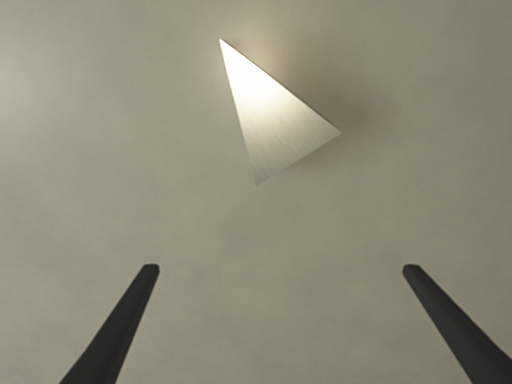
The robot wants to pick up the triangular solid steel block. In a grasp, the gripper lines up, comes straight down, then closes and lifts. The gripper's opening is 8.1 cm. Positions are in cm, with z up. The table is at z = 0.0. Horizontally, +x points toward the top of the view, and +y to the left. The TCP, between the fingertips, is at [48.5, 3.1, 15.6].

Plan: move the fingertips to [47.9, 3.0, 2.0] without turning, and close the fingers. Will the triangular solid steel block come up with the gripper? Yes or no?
No

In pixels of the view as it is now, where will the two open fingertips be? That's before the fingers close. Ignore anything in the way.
[213, 158] and [322, 159]

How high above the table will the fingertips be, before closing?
2.0 cm
